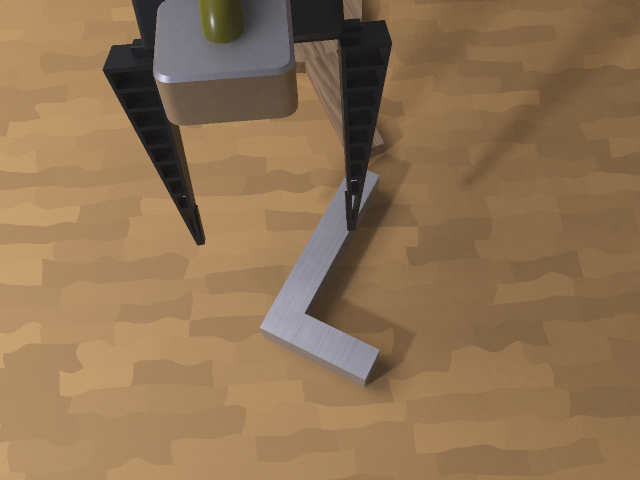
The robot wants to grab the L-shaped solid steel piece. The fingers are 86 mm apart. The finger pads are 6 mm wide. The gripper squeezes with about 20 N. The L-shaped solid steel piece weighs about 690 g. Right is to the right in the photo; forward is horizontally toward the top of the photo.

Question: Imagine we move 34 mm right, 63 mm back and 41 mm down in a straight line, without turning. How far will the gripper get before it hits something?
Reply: All the way
